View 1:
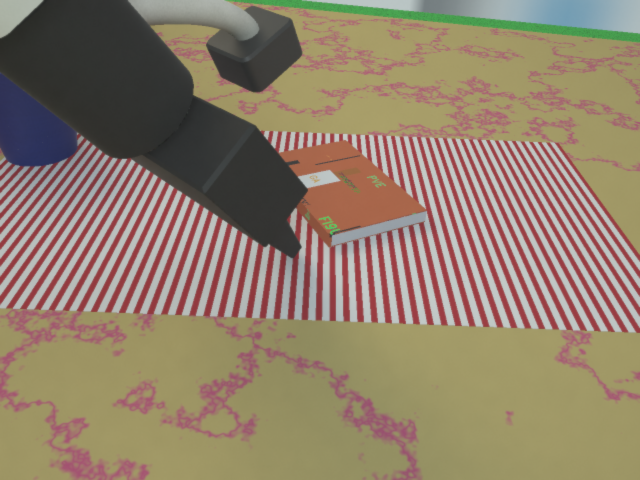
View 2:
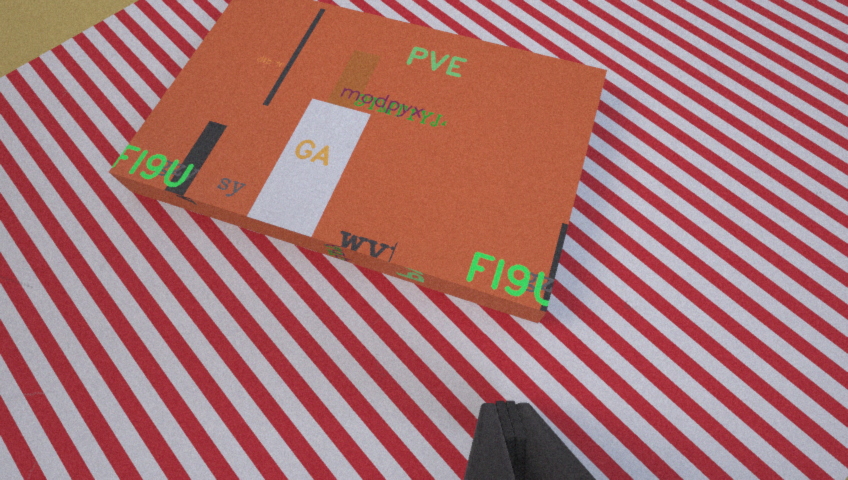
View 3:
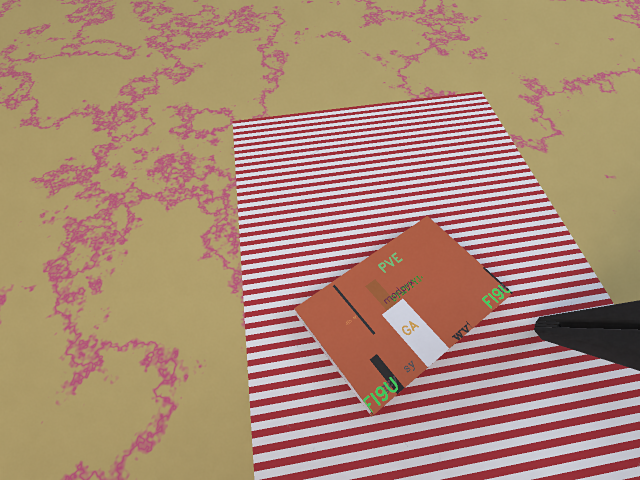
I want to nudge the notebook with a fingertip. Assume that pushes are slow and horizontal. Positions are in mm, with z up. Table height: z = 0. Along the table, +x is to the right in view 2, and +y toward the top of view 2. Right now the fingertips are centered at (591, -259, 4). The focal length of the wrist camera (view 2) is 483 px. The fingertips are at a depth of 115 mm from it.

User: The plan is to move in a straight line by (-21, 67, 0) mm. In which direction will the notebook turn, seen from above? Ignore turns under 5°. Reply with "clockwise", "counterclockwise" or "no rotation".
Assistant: counterclockwise

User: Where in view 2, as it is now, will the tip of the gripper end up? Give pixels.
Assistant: (416, 178)

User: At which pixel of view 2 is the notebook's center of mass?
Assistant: (370, 130)
